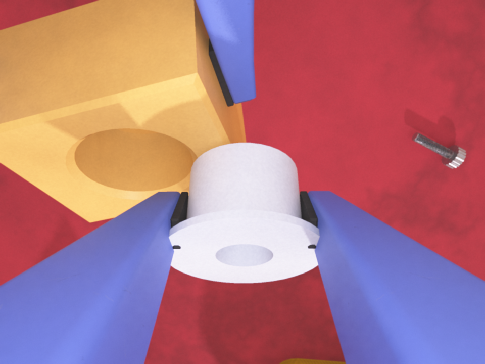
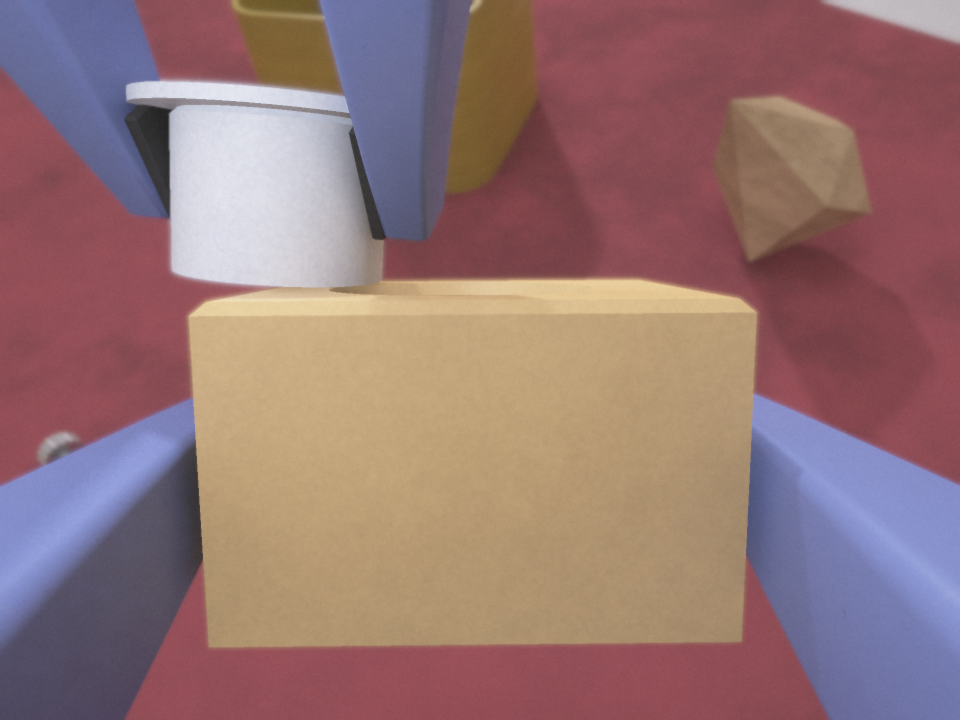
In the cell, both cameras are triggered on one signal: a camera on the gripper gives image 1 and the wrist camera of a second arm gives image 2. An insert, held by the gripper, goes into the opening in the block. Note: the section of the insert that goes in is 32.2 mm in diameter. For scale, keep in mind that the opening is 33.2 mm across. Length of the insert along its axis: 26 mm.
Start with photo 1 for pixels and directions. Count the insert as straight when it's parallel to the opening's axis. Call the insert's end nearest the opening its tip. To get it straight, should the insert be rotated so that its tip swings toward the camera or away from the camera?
Toward the camera
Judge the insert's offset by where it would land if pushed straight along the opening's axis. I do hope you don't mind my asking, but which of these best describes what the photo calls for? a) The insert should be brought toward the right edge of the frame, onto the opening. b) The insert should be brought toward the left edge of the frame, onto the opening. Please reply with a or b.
b
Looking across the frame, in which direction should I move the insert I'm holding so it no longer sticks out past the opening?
To the left.
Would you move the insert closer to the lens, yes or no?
Yes
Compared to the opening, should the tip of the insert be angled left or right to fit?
Left.
